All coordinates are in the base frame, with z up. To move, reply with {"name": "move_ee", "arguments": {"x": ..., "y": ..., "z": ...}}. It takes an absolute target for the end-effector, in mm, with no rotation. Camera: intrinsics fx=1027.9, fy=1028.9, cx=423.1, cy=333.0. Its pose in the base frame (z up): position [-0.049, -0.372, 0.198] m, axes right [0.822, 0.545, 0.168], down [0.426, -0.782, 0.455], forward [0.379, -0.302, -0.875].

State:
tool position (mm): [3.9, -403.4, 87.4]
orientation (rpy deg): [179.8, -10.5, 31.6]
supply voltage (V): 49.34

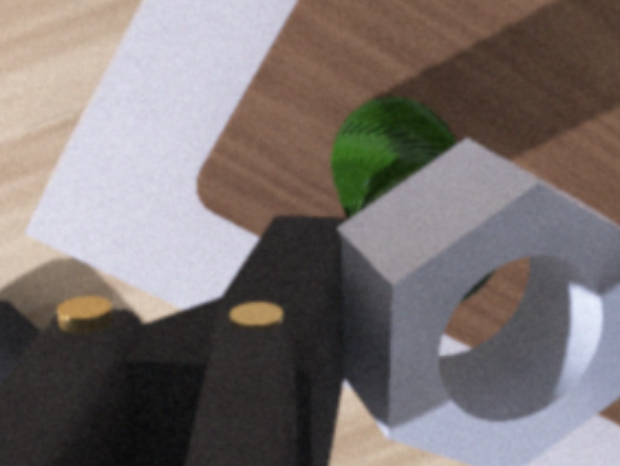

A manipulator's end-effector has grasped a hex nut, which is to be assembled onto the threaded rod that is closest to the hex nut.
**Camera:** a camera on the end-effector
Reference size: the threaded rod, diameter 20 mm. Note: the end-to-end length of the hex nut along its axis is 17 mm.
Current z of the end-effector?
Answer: 87.4
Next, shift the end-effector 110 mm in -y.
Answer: {"name": "move_ee", "arguments": {"x": 3.9, "y": -513.4, "z": 87.4}}
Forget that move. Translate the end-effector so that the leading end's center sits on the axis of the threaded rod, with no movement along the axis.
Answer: {"name": "move_ee", "arguments": {"x": 0.0, "y": -401.8, "z": 87.4}}
